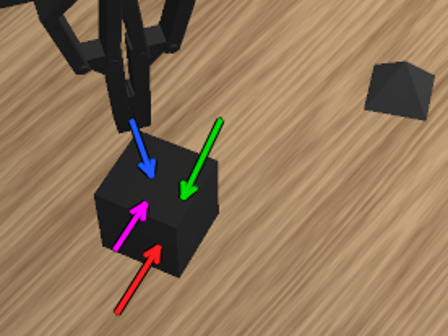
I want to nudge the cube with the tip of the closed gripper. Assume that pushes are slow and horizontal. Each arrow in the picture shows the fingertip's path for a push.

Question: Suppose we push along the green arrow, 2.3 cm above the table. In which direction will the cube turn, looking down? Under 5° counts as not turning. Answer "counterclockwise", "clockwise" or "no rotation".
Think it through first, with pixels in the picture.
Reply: The push goes from (220, 120) to (183, 197).
In the picture, it goes mostly down.
The center of mass is at (158, 204).
The push's line passes right of the center of mass.
Pushing down, right of the center of mass, turns it clockwise.
Answer: clockwise
